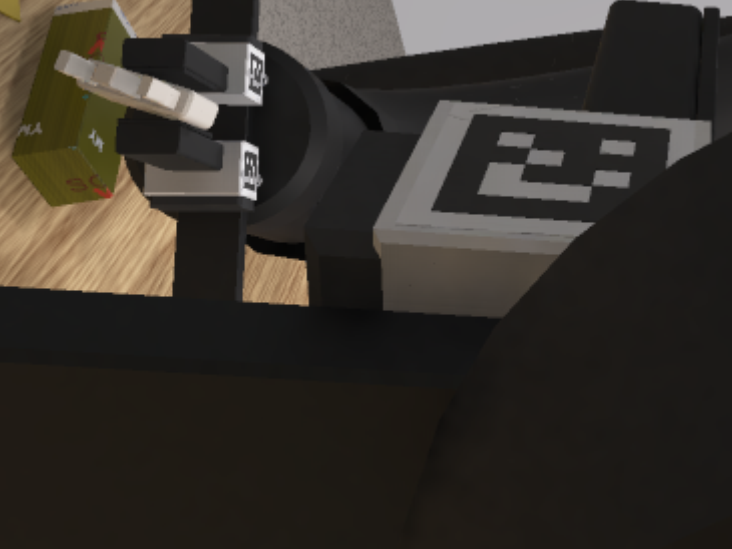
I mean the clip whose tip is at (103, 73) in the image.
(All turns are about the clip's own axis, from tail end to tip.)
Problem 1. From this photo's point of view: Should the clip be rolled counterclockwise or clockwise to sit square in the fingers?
counterclockwise
